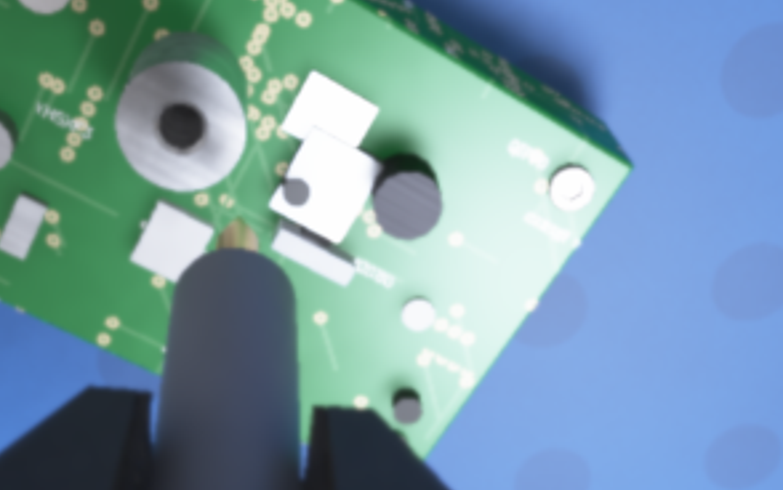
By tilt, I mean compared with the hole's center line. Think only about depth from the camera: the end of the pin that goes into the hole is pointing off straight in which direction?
Toward the camera
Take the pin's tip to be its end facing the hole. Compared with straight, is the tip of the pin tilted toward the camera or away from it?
The tip is tilted 3° toward the camera.
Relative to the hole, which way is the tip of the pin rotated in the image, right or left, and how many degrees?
Left, 2 degrees
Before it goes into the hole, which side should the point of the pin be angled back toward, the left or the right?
It should be angled back toward the right.
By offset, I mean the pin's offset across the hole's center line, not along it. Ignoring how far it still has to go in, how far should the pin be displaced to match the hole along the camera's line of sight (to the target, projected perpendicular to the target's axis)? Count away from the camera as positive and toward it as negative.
-6 mm
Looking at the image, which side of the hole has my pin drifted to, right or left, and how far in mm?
Right, 7 mm
